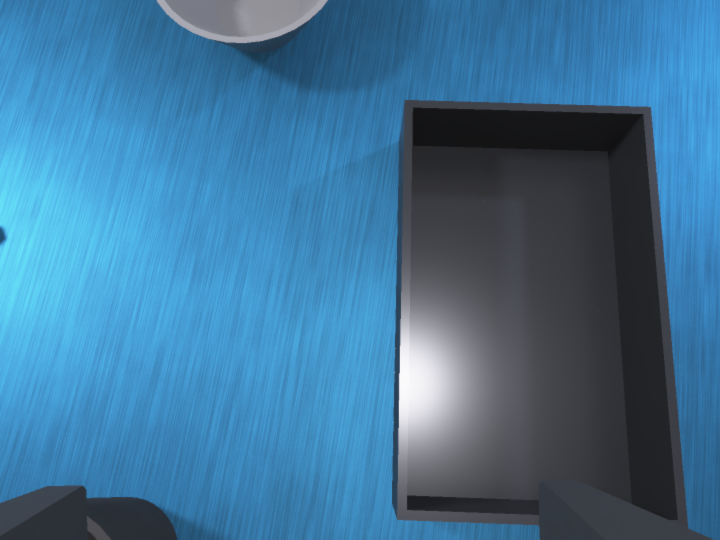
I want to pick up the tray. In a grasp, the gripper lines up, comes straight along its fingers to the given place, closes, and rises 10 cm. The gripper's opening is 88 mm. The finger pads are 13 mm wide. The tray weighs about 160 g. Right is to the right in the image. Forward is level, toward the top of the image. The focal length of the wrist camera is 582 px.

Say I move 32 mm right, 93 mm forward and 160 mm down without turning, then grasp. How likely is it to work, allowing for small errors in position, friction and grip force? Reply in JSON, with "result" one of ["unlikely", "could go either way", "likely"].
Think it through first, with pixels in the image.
Open fingertips: [318, 258] and [495, 256]
Their height above the table: 23 mm
Way in: clear.
The fingers overlap it by 24 mm from their tips.
Width at the pads: 4 mm
Once gripped, the pads press on it head-on.
Weight: about 160 g
Center of mass: [517, 307]
The pads can hold that.
Answer: {"result": "likely"}
